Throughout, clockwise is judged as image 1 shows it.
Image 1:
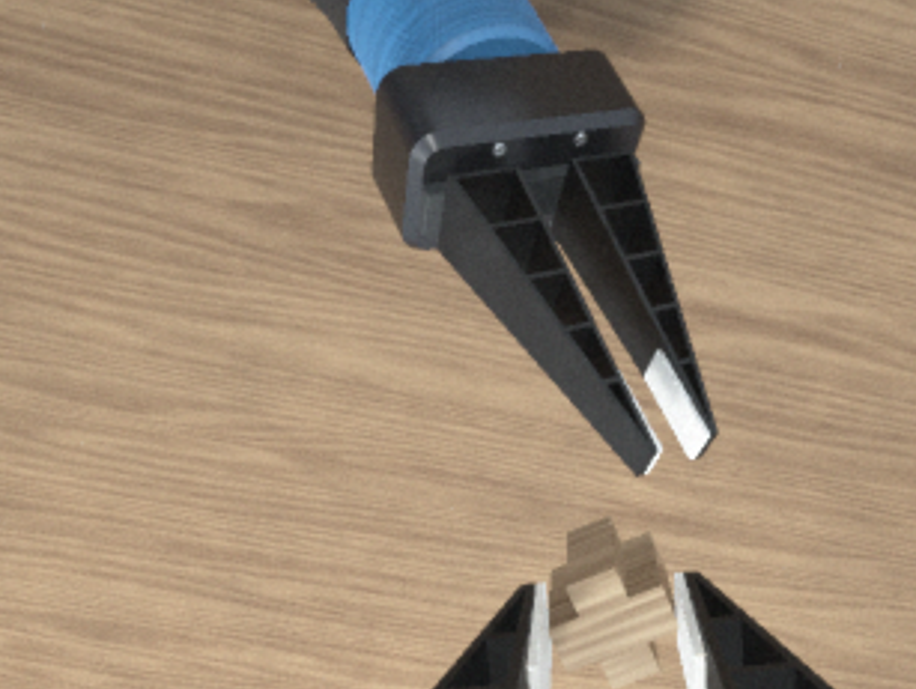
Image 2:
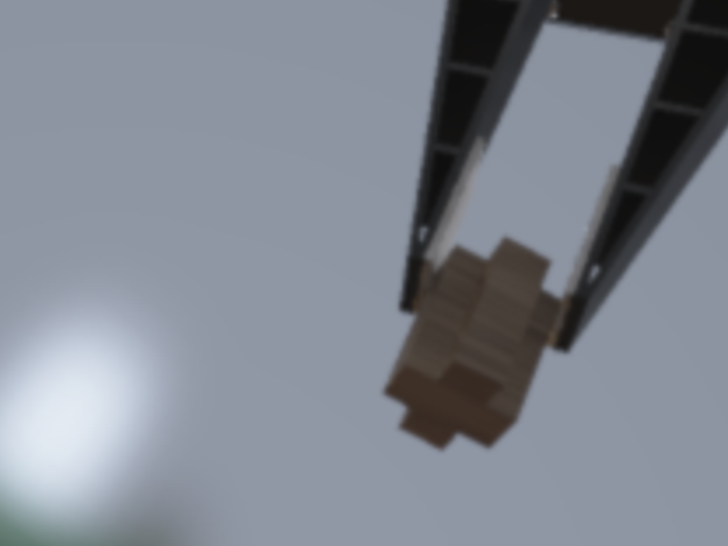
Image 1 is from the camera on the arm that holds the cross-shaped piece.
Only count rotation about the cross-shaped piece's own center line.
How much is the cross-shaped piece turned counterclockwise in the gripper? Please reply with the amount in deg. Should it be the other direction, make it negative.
+18.1
